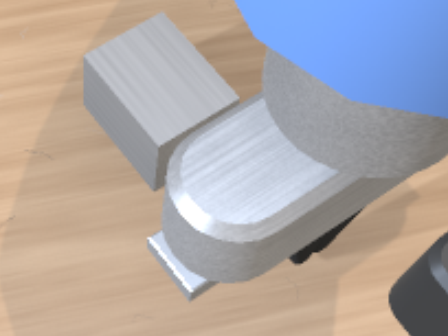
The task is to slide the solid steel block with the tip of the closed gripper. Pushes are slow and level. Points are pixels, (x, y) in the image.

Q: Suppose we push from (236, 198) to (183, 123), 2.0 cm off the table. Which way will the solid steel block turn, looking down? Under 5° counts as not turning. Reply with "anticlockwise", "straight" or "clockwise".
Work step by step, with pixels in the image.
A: In the image, it goes mostly up.
The center of mass is at (158, 101). Projected to the push's height, it's at (159, 88).
The push's line passes through the center of mass.
Pushing up, through the center of mass, slides it with almost no turn.
Answer: straight
